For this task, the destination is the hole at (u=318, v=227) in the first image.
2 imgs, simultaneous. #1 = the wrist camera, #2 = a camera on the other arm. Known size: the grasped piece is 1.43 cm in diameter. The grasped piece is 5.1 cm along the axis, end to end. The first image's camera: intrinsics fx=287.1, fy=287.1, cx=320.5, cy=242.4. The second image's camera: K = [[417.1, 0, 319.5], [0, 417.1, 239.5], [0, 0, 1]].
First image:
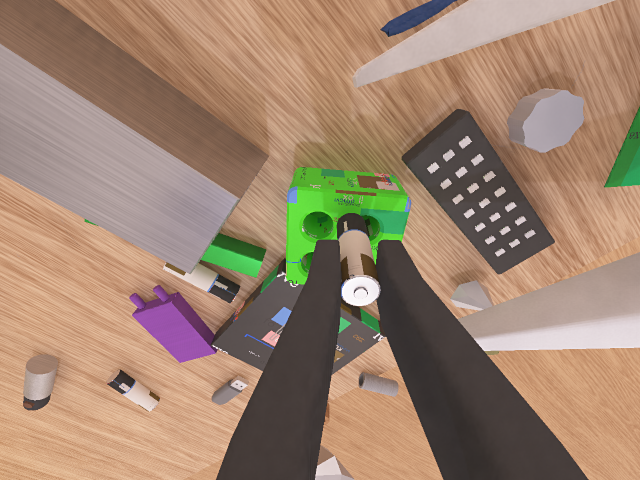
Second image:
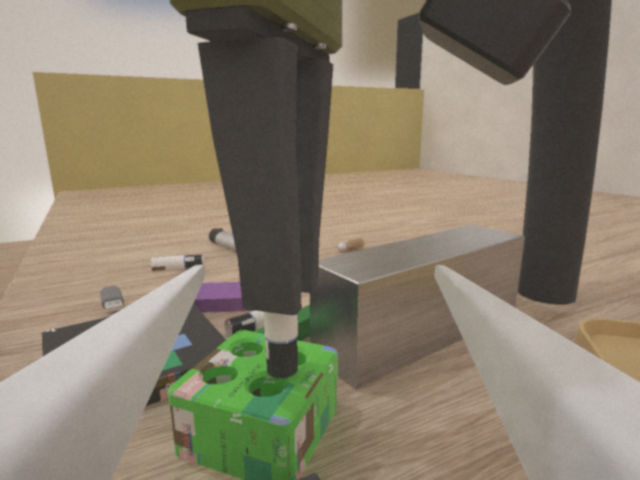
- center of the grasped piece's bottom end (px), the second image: (282, 370)
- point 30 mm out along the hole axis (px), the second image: (288, 299)
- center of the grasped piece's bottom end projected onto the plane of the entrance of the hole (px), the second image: (282, 375)
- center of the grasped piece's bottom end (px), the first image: (350, 225)
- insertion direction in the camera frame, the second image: [0.00, 0.96, 0.27]
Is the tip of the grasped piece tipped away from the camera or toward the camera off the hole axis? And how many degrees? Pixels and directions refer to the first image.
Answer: 0°
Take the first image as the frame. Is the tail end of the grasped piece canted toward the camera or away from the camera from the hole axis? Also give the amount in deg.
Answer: 0°
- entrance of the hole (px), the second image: (290, 355)
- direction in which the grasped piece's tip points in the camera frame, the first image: [0.02, -0.52, 0.86]
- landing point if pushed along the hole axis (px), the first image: (350, 222)
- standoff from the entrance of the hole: 2.7 mm
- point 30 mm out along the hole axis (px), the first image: (315, 260)
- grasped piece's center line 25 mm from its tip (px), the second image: (280, 319)
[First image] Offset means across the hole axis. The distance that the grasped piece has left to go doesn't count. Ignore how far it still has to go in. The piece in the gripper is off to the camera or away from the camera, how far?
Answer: To the camera, 1.7 mm.
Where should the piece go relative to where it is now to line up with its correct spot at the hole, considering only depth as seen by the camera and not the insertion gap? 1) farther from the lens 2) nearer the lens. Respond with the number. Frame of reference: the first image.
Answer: 1
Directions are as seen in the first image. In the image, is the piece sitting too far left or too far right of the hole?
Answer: Right
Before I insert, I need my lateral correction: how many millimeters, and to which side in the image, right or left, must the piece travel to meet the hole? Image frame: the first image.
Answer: 16.6 mm, left
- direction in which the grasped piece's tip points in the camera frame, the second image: [0.00, 0.96, 0.27]
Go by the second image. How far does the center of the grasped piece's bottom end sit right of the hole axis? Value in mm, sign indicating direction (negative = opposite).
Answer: -3.8
